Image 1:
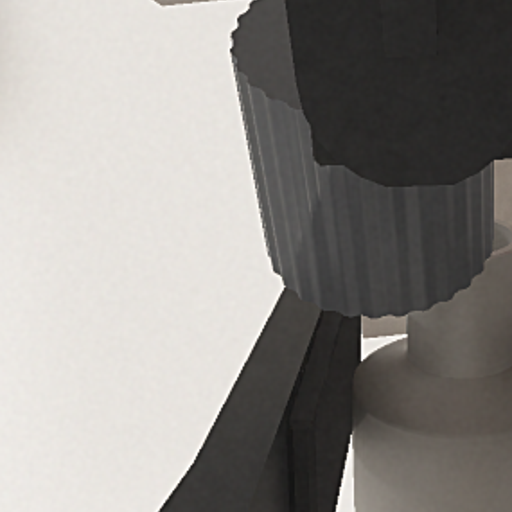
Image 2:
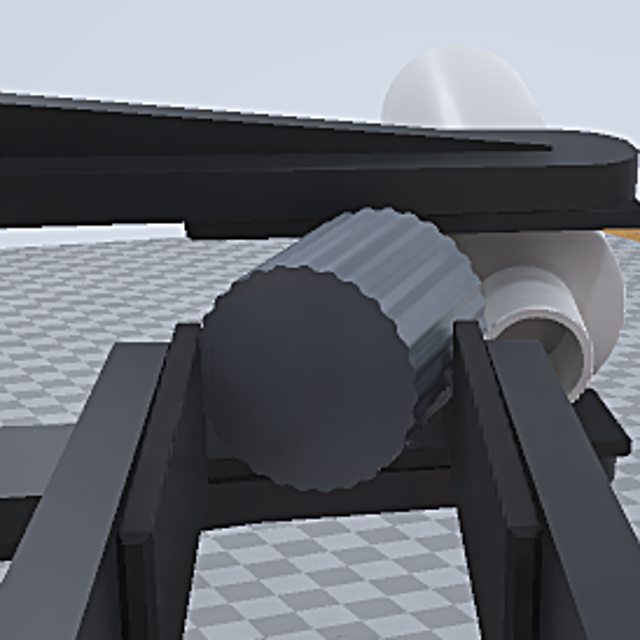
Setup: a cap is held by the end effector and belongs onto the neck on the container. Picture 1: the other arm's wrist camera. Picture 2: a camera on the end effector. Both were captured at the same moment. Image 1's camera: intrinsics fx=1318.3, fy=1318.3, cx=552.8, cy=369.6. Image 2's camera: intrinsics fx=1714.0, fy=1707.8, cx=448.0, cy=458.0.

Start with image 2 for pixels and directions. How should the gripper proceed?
Tilt the cap's rear end 20° right and 7° away from the camera, pivoting on its leading end. Shift the cap 12 mm right and 9 mm away from the camera. Then push it straight on.
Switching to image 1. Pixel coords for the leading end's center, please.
(381, 236)
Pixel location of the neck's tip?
(464, 235)
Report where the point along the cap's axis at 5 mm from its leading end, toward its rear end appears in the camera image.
(376, 187)
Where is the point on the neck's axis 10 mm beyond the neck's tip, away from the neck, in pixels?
(466, 126)
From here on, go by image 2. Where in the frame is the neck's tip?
(535, 363)
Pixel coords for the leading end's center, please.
(385, 311)
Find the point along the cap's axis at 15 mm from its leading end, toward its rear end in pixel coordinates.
(320, 366)
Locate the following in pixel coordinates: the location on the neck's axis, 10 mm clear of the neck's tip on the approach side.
(549, 406)
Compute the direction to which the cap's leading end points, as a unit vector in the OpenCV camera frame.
[0.29, -0.35, 0.89]
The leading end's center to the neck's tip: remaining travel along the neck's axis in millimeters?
5 mm
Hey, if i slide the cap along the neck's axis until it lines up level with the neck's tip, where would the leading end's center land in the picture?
(383, 291)
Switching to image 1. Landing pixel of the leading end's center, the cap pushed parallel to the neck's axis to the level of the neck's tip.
(382, 297)
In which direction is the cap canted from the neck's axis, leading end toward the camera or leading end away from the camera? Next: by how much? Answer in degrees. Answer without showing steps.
Away, 21°
